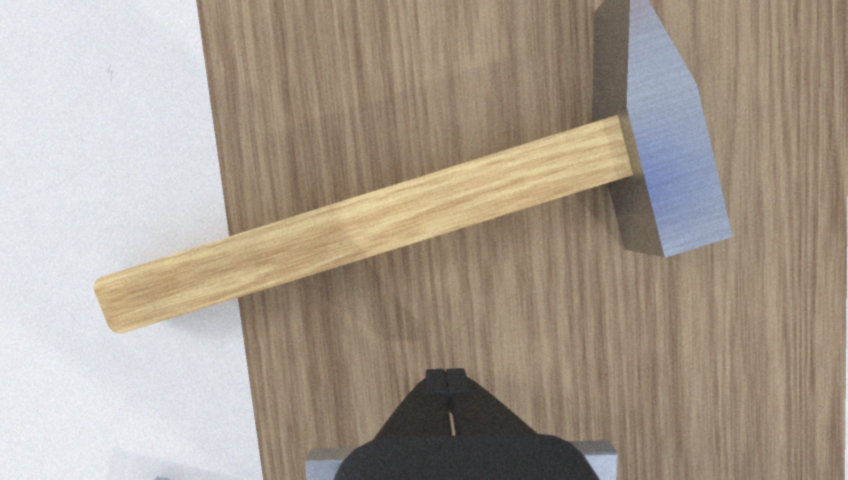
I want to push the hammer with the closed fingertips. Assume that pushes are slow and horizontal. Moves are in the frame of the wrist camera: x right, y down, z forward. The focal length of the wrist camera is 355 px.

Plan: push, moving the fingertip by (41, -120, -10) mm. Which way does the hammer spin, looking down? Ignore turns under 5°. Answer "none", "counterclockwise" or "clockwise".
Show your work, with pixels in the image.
The push goes from (445, 378) to (541, 112).
In the image, it goes mostly up.
The center of mass is at (614, 156).
The push's line passes left of the center of mass.
Pushing up, left of the center of mass, turns it clockwise.
Answer: clockwise

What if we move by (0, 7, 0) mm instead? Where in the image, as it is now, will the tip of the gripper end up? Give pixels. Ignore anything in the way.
(444, 393)

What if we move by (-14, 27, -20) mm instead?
(413, 463)

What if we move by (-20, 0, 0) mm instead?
(401, 378)

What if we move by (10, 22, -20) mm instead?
(472, 451)

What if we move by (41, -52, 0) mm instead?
(533, 266)
